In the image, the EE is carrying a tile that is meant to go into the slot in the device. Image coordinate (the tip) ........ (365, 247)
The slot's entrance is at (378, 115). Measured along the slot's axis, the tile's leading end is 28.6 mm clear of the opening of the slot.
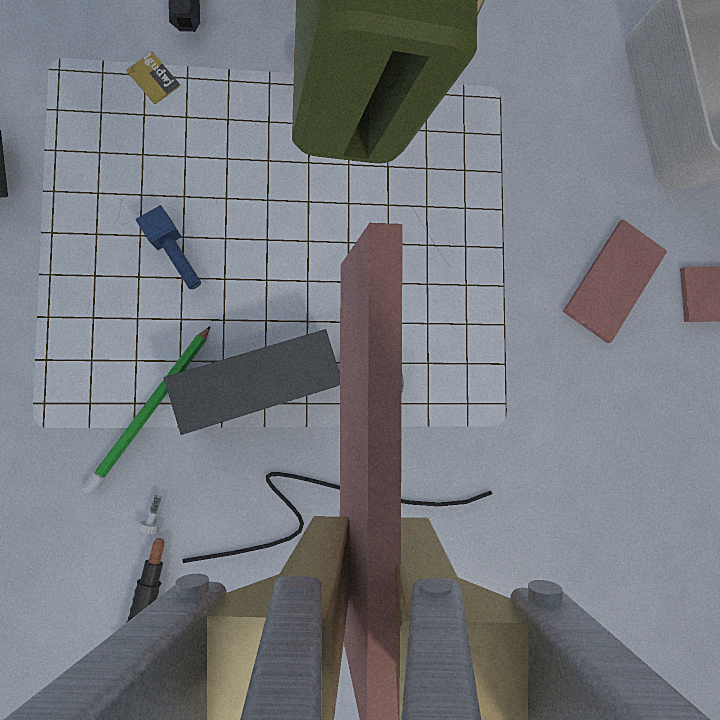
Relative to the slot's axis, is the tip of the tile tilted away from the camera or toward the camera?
Toward
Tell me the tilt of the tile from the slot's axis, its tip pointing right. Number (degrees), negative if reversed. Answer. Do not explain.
-1
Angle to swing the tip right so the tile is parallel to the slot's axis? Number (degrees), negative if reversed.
1
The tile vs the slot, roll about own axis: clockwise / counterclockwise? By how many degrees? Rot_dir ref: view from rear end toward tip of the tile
Counterclockwise, 4°
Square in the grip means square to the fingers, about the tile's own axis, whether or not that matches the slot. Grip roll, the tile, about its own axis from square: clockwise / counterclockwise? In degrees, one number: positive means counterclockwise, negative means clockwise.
-10
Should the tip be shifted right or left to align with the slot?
Right
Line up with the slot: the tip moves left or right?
Right
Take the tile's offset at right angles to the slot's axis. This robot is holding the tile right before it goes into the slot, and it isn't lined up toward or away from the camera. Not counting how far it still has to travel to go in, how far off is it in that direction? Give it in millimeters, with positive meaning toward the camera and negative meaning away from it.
+2.0 mm
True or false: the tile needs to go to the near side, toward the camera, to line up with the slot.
False
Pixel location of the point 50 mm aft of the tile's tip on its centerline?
(364, 489)
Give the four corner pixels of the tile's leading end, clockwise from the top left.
(368, 222), (402, 223), (363, 264), (340, 264)
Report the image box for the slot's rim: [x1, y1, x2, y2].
[342, 50, 429, 159]
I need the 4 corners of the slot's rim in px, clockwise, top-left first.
(392, 50), (429, 56), (368, 159), (342, 156)
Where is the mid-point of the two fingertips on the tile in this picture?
(370, 556)
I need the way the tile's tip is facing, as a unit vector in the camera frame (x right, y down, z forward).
[0.00, -1.00, -0.02]
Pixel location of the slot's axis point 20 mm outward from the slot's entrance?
(375, 209)
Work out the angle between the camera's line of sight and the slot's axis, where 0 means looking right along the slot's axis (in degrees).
64°
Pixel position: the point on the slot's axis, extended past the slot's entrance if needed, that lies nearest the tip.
(374, 250)
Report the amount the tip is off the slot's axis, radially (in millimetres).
2.8 mm
